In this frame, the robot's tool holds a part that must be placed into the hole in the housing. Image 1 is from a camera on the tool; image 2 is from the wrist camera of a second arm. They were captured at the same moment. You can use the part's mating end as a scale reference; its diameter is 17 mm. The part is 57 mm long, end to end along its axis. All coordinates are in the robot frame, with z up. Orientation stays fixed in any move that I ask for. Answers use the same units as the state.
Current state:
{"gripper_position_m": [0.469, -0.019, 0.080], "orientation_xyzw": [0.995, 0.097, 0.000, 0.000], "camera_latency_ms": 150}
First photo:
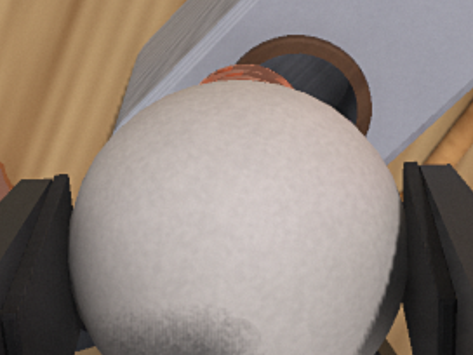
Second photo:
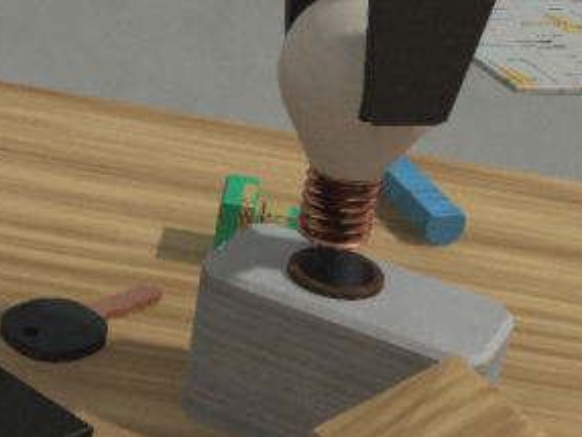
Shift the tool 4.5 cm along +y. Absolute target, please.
[0.469, 0.026, 0.080]
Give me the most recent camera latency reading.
150 ms
